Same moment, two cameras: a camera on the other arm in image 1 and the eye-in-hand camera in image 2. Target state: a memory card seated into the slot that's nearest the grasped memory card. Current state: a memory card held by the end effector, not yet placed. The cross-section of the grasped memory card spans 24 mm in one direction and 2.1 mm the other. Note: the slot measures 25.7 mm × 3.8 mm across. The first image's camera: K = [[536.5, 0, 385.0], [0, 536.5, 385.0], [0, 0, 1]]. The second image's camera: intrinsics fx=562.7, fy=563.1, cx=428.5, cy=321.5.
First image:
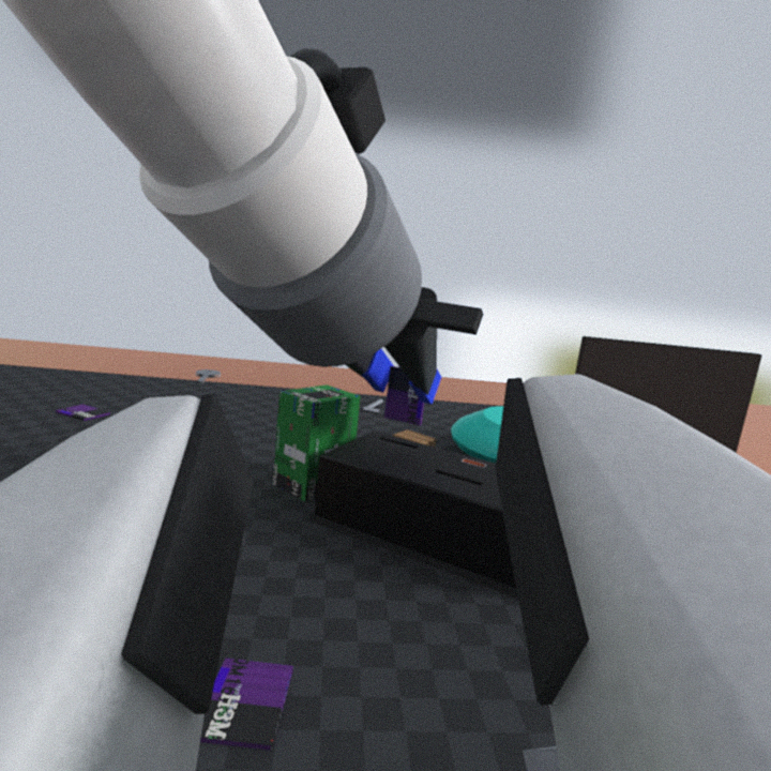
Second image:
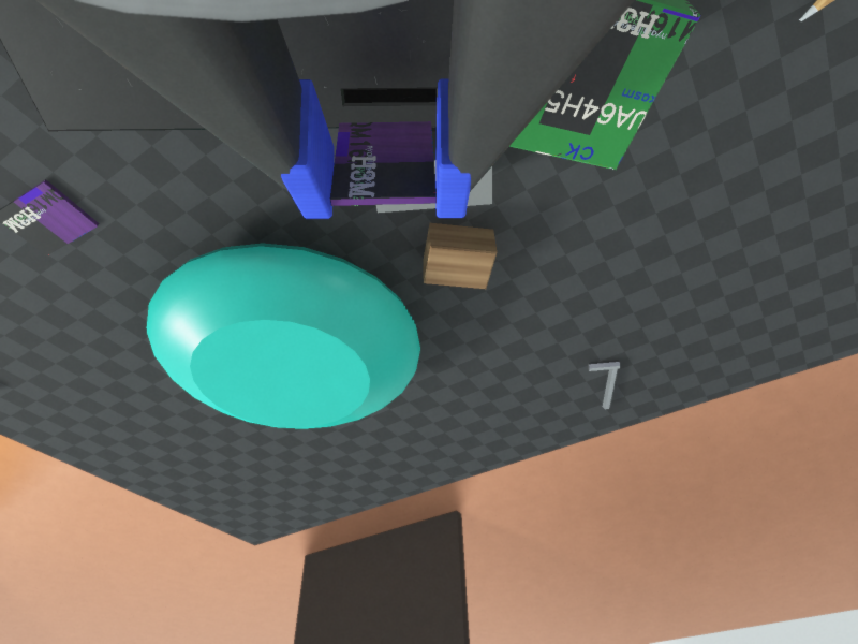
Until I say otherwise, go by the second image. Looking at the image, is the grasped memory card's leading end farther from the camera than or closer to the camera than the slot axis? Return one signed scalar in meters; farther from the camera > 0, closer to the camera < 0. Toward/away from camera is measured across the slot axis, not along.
0.002

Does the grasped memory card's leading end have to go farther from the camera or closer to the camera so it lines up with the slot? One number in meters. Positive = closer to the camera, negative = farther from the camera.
0.002

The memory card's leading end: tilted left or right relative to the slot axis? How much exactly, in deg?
1.3 degrees left

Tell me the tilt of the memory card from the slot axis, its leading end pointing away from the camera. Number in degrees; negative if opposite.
-2.6

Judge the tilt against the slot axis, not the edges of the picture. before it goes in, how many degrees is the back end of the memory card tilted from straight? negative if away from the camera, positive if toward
-2.6°

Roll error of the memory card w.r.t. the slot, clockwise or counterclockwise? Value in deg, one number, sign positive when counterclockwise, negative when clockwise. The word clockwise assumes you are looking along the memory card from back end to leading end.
0.0
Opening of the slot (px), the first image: (397, 442)
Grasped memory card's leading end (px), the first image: (402, 421)
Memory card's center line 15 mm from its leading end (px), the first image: (405, 397)
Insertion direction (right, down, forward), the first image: [-0.11, 0.97, 0.22]
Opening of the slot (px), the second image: (390, 97)
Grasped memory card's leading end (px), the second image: (385, 125)
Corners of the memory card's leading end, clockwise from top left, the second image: (339, 122), (431, 121), (431, 128), (340, 130)
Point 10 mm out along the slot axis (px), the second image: (389, 114)
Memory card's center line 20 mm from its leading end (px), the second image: (384, 170)
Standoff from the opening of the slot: 0.013 m
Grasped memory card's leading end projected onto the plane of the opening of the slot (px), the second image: (387, 102)
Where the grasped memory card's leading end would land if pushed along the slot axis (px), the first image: (399, 441)

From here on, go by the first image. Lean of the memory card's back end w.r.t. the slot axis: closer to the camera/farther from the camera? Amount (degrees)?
2.9 degrees farther

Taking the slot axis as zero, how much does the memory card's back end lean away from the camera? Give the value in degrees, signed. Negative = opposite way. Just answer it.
2.9
